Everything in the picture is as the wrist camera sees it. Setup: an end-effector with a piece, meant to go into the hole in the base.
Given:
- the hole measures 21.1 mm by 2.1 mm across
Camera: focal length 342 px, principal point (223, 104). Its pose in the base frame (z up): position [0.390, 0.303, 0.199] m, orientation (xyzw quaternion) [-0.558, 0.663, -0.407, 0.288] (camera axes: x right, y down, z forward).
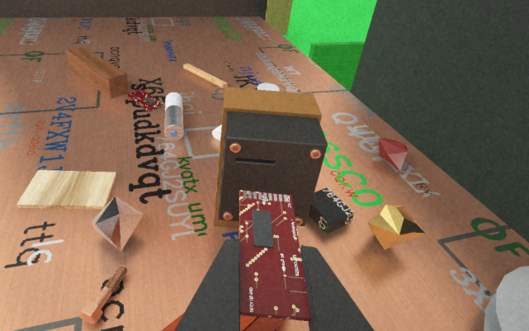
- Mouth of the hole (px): (255, 161)
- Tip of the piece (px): (265, 193)
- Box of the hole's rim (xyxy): [235, 158, 275, 164]
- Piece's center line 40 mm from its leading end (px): (273, 295)
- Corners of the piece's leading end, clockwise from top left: (239, 189), (291, 194), (290, 197), (239, 192)
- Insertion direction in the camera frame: [0.03, -0.50, 0.86]
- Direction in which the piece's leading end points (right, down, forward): [0.04, -0.55, 0.84]
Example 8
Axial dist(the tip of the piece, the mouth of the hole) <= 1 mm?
No
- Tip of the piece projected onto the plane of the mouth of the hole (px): (258, 132)
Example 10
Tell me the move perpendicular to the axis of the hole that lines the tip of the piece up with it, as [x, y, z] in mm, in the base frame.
[-0.1, -0.6, -18.6]
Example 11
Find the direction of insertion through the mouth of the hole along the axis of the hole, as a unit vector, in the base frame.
[0.97, -0.24, 0.00]
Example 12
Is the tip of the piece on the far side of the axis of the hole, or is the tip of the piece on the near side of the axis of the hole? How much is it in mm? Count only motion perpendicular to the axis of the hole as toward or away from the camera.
Near side, 18.4 mm
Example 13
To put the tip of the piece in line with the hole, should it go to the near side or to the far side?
Far side
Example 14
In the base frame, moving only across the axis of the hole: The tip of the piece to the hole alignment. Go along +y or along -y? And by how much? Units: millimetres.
-y, 0.6 mm
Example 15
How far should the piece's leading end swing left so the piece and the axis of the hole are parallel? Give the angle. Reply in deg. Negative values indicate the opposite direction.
+1
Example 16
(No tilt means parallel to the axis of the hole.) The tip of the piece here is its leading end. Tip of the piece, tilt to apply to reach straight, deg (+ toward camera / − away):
-3°
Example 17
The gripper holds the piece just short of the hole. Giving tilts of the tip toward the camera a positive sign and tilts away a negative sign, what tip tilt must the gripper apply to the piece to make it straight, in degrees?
-3°
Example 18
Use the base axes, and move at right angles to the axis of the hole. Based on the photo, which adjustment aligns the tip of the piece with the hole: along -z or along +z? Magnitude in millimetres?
-z, 18.6 mm
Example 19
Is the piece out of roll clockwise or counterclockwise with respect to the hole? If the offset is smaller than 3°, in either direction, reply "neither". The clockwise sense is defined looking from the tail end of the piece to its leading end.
neither
